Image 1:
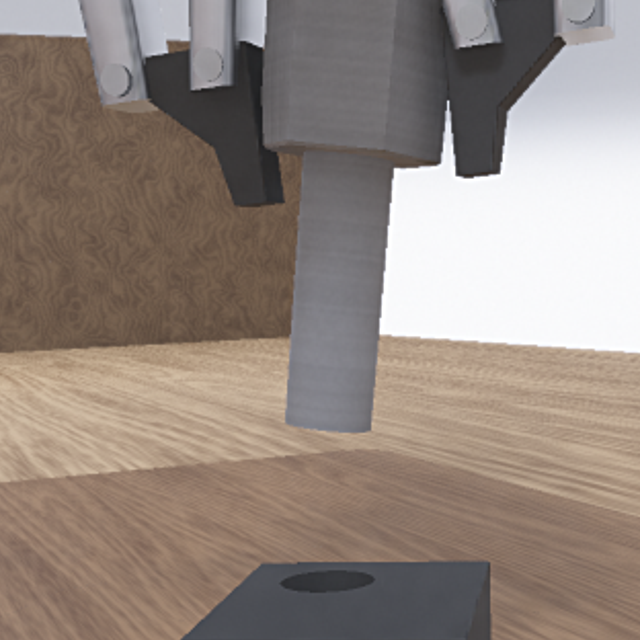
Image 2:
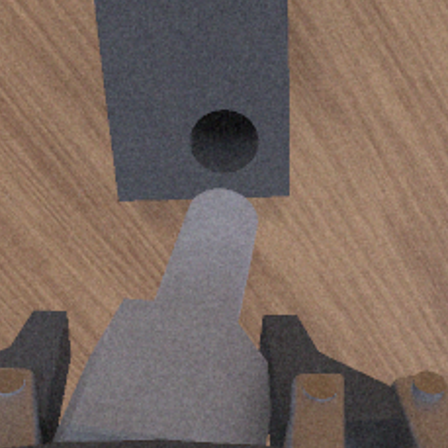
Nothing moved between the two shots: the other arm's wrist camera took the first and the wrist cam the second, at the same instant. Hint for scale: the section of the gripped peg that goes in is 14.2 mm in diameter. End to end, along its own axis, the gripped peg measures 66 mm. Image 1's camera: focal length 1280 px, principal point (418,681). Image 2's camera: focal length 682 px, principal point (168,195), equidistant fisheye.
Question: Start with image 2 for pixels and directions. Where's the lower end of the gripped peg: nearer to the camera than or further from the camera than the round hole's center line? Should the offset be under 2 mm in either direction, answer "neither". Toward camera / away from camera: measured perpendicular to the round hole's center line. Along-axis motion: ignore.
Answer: further

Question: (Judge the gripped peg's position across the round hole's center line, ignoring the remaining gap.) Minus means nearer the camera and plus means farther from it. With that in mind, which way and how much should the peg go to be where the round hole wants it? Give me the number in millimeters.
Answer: -5.8 mm

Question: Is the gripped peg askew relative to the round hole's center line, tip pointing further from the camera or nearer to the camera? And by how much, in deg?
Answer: nearer, 2°

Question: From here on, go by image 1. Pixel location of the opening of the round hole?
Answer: (327,581)

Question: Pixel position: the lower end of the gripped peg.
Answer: (327,426)

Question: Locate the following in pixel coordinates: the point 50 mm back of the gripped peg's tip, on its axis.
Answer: (354,95)

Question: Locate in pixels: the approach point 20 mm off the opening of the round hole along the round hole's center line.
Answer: (320,459)

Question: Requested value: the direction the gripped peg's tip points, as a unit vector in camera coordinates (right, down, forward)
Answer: [-0.10, 0.95, 0.30]

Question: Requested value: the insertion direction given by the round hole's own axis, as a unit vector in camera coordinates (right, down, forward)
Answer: [0.03, 0.95, 0.30]

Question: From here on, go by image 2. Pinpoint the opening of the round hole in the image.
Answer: (224,142)

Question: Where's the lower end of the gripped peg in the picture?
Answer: (222,219)

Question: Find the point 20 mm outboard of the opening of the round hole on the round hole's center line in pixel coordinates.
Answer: (223,183)

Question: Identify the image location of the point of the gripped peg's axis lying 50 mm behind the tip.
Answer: (168,407)

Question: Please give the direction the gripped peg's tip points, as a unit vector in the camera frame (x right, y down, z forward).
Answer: [0.21, -0.50, 0.84]

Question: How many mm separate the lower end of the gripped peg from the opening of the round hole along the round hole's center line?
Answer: 24.7 mm

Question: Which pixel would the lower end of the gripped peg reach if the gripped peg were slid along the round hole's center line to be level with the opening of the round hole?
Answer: (223,165)

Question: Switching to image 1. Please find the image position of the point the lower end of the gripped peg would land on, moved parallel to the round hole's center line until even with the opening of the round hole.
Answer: (336,573)
